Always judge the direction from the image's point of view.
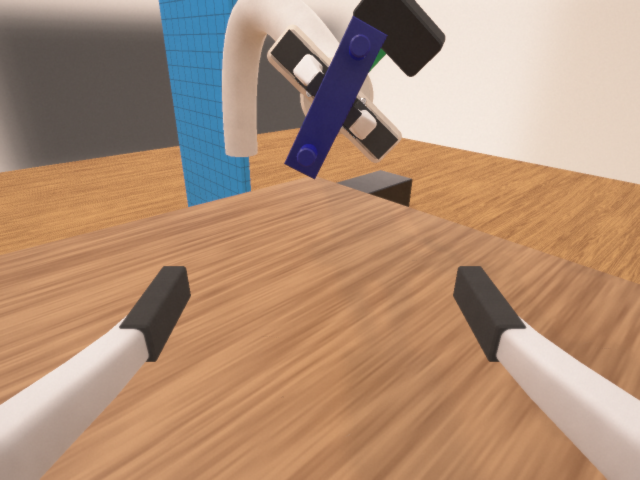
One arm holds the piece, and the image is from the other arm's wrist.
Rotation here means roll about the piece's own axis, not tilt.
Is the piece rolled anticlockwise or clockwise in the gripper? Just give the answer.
Anticlockwise
